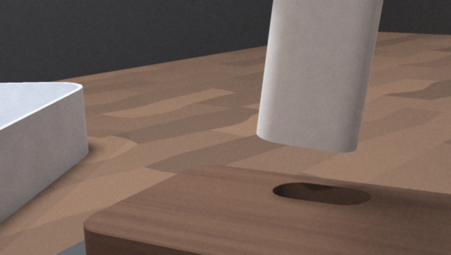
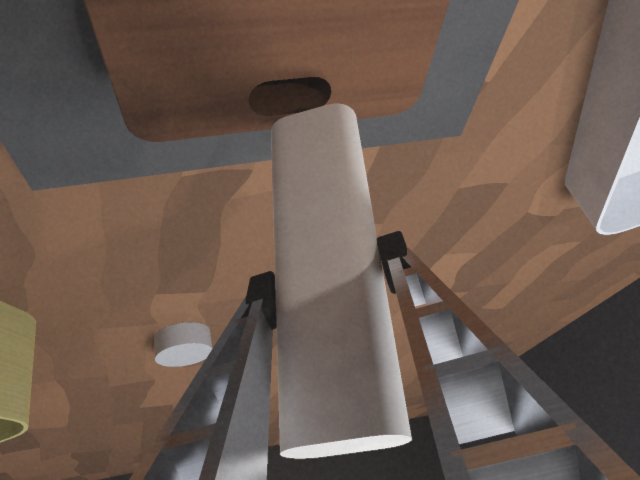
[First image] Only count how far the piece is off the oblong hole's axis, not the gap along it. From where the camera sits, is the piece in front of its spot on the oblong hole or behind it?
behind

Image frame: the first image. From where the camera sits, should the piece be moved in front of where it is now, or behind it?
in front

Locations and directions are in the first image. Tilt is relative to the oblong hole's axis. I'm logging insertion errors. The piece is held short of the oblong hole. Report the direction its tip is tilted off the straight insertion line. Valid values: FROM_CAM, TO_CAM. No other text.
FROM_CAM

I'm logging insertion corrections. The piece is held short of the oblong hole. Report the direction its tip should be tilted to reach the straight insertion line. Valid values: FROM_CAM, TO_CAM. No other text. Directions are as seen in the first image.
TO_CAM

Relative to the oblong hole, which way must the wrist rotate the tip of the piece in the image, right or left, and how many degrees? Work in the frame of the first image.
Right, 9 degrees

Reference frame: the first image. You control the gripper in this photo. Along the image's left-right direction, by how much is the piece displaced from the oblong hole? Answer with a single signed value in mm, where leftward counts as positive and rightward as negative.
+4.0 mm

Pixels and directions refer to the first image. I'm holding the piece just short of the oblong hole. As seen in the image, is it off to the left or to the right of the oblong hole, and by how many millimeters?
To the left, 4.0 mm

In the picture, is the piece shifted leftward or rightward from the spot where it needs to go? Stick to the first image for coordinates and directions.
It's shifted leftward.
